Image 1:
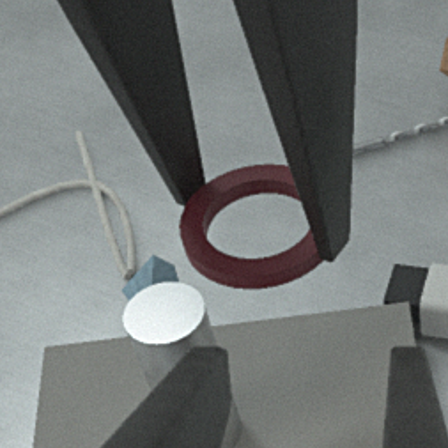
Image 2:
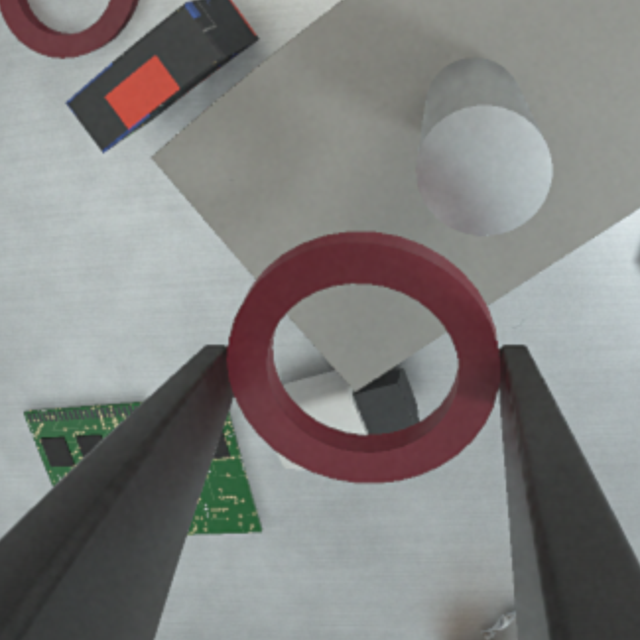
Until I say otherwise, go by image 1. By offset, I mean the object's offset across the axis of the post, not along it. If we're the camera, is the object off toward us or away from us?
away from us
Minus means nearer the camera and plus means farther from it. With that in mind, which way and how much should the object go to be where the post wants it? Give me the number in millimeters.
-3.1 mm
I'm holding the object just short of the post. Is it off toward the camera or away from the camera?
It's off away from the camera.
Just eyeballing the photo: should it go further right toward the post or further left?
It should go further left.
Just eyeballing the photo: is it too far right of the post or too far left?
It's too far right.
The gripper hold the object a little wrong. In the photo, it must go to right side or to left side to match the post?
Left side
